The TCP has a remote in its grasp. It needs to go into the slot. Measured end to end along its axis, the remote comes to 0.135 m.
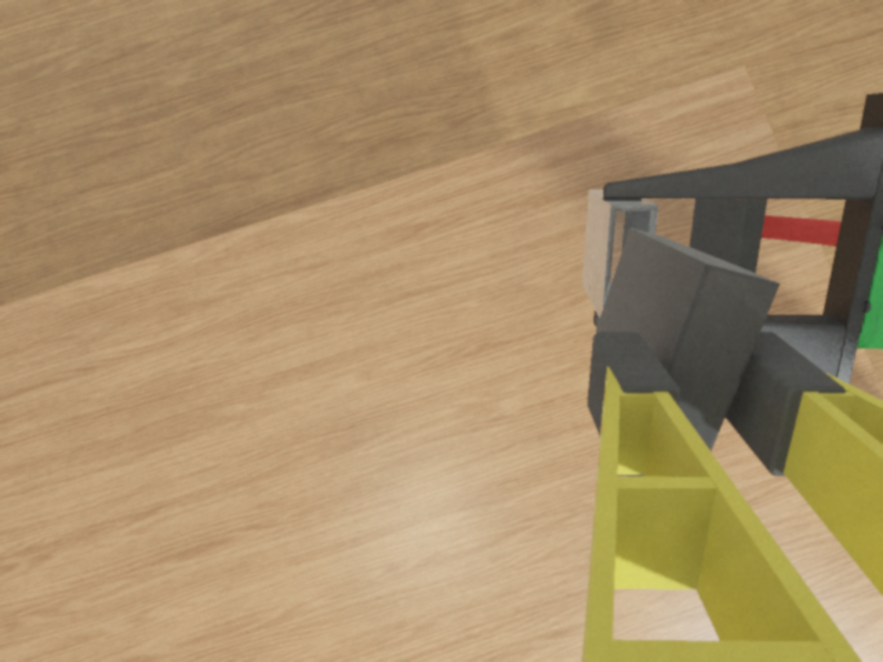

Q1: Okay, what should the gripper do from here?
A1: Swing the remote's tail end 6° right and 6° down in the image, pivoting on its tip. Roll it 14° counterclockwise, as seen from its tail end. Move the remote 1.6 mm right and 6.0 mm up in the image. Then guide it straight in.
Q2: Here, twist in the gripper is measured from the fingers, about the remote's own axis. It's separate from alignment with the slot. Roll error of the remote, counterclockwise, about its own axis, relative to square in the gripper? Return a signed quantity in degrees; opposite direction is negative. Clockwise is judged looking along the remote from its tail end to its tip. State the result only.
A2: -15
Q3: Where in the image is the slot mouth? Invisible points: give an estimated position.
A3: [629, 265]
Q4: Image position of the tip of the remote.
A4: [627, 284]
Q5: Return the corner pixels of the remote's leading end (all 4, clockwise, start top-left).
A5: [630, 229], [659, 237], [625, 337], [597, 329]
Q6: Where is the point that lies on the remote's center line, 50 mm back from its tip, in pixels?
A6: [643, 306]
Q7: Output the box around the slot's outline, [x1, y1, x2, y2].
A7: [608, 211, 651, 316]
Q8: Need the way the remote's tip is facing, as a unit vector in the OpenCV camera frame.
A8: [0.20, -0.21, 0.96]
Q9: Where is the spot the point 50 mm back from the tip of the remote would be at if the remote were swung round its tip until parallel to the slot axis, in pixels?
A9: [658, 322]
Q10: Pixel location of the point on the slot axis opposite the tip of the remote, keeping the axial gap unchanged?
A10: [633, 269]
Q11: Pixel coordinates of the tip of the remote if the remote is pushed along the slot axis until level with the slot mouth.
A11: [623, 279]
